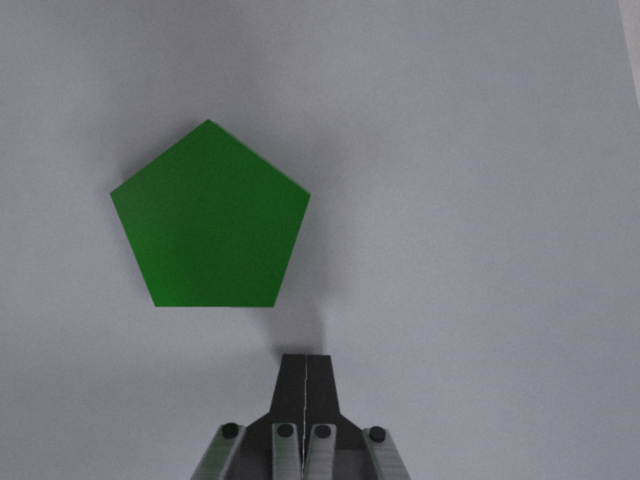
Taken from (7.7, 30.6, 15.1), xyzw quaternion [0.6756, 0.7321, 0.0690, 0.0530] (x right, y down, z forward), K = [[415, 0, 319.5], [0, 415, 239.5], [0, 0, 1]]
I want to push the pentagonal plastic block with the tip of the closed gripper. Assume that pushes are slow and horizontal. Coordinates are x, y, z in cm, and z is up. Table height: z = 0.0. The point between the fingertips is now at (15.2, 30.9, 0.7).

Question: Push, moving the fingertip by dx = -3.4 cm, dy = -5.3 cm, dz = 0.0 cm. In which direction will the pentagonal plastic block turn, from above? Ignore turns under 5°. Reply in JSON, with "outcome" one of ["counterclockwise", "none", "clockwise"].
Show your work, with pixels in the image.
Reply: The push goes from (306, 372) to (165, 272).
In the image, it goes mostly left.
The center of mass is at (216, 223).
The push's line passes below the center of mass.
Pushing left, below the center of mass, turns it clockwise.
Answer: {"outcome": "clockwise"}
